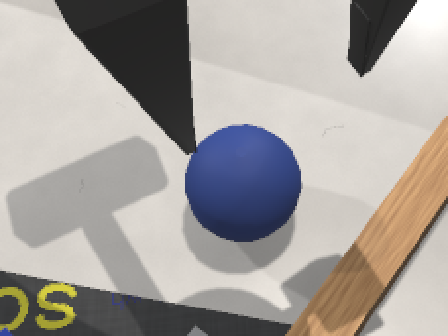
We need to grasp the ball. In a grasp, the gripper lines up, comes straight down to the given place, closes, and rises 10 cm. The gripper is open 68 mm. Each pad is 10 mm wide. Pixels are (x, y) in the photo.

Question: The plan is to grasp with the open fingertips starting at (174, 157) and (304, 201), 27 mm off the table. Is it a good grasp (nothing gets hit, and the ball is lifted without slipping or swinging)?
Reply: Yes
